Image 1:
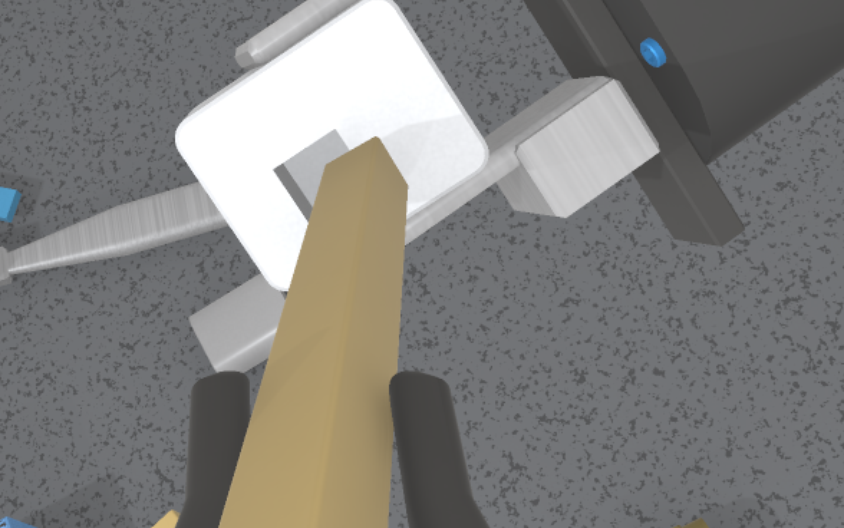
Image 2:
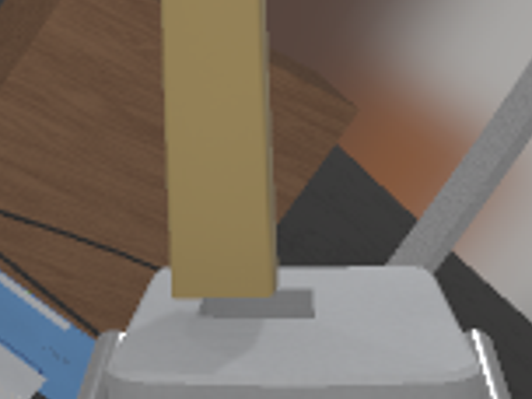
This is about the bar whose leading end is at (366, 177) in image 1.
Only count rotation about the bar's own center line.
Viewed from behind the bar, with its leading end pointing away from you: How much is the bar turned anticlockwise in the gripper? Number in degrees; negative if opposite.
32.2
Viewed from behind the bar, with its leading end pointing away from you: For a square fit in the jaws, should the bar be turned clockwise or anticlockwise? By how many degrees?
32.2 degrees clockwise
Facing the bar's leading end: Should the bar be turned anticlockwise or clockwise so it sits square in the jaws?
anticlockwise
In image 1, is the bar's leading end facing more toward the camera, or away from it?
away
